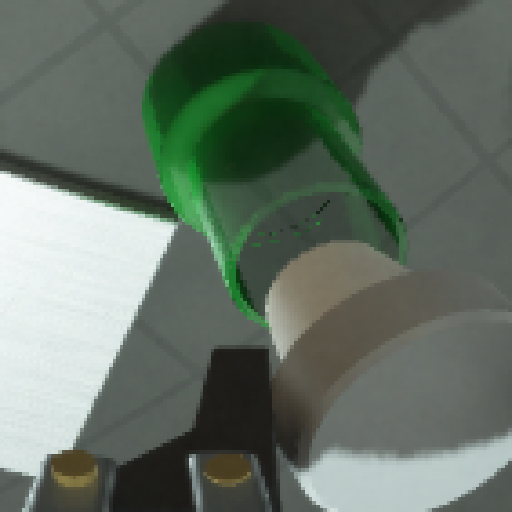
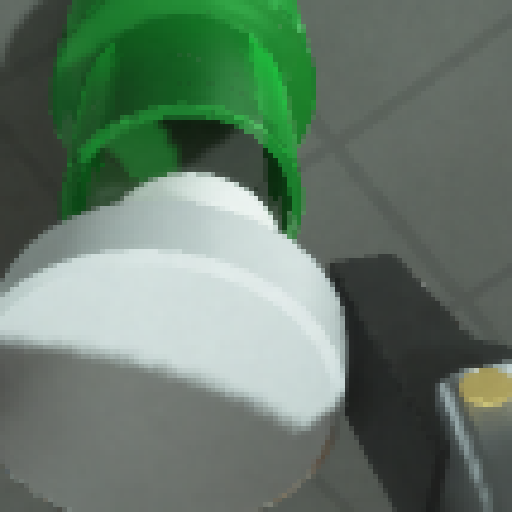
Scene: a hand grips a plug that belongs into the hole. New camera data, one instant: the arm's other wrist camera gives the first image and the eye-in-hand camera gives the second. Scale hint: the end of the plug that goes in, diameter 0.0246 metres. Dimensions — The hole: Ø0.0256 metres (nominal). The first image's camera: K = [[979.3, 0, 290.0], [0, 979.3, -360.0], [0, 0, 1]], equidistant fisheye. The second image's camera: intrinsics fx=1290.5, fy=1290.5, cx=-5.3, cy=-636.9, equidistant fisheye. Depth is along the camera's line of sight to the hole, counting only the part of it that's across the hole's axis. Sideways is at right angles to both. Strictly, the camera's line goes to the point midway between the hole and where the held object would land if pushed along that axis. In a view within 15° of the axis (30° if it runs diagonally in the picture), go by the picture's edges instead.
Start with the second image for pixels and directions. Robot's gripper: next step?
Swing the plug's back end 6.2° right, pivoting on its leading end. Shift the plug 0.0011 m left. Then slide it straight in.
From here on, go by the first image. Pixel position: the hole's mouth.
(319, 263)
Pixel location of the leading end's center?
(329, 295)
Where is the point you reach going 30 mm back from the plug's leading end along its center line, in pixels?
(429, 417)
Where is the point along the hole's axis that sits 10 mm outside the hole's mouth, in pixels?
(339, 298)
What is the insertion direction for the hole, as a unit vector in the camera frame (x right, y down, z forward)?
[-0.26, 0.04, 0.97]
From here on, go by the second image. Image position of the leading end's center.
(190, 245)
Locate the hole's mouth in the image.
(181, 210)
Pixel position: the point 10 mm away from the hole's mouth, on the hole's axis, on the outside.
(180, 250)
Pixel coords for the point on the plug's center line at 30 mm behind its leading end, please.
(152, 394)
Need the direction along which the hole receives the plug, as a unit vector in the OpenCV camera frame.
[0.14, 0.17, 0.98]
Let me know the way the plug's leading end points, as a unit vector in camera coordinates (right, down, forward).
[0.25, 0.16, 0.96]
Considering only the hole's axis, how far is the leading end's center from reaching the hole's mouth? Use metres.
0.0089 m
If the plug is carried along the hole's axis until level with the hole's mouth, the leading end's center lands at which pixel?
(191, 210)
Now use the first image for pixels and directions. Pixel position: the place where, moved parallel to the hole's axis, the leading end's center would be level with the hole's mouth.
(312, 264)
